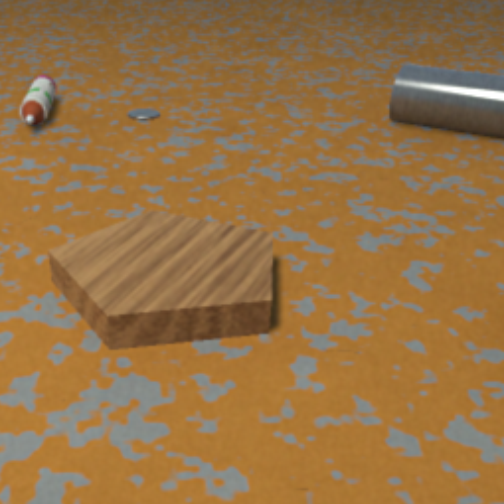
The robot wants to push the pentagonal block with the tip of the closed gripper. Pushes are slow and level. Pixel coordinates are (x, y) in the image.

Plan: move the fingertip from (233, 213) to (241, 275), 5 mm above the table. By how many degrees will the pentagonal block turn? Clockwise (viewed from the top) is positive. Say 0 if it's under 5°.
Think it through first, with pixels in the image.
In the image, it goes mostly down.
The center of mass is at (170, 273).
The push's line passes right of the center of mass.
Pushing down, right of the center of mass, turns it clockwise.
Answer: 38
